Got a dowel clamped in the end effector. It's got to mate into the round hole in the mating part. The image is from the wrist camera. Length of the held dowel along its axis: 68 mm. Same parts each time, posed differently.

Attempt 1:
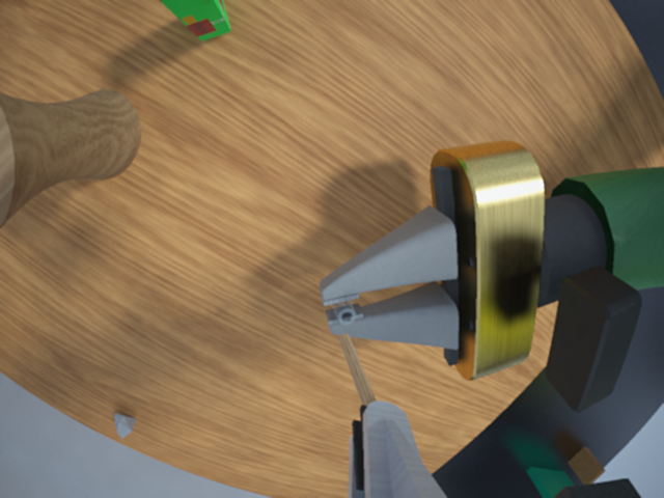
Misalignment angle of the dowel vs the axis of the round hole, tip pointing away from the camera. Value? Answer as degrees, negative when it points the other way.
0
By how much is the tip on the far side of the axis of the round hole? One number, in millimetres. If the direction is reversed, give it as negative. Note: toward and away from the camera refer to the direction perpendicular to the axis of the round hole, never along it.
-7.3
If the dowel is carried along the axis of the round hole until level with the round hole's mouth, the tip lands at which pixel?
(332, 308)

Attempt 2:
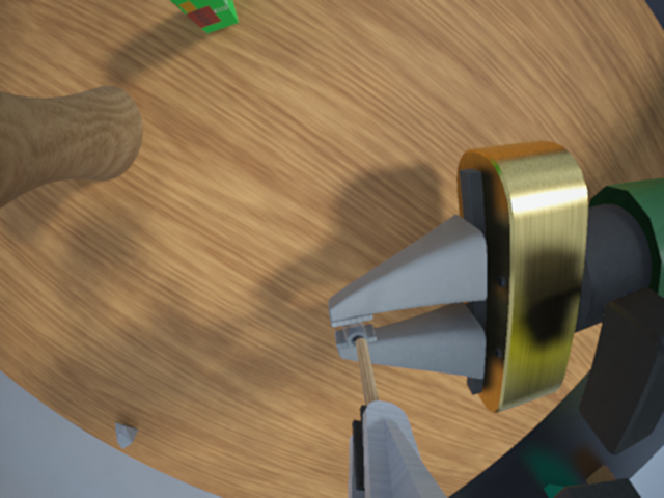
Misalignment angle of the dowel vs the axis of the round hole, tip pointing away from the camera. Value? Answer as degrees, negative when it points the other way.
4
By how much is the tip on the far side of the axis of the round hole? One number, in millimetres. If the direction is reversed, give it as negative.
0.8
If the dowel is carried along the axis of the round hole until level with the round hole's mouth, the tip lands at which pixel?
(360, 341)

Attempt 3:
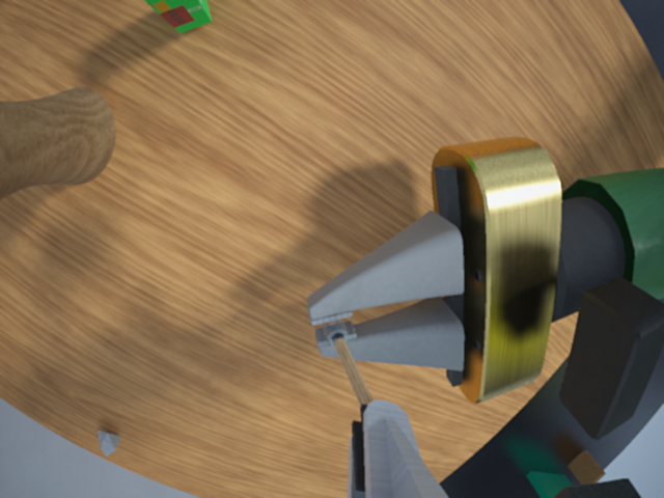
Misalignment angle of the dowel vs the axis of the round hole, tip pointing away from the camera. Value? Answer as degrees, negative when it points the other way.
1
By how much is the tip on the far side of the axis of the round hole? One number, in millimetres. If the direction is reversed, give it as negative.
-0.1
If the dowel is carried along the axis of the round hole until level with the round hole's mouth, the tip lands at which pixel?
(337, 338)
